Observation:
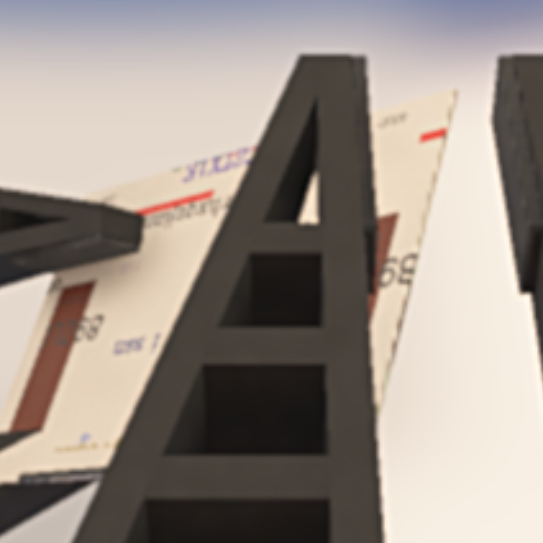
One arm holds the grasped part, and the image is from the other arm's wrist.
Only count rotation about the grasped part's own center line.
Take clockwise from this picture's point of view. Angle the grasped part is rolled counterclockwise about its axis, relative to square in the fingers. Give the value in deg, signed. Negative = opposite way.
-17

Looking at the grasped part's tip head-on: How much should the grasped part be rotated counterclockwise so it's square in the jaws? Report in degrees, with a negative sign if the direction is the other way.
17

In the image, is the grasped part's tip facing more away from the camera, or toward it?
Toward

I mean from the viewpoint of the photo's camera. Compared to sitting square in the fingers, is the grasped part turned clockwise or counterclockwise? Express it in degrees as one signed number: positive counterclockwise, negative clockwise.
-17
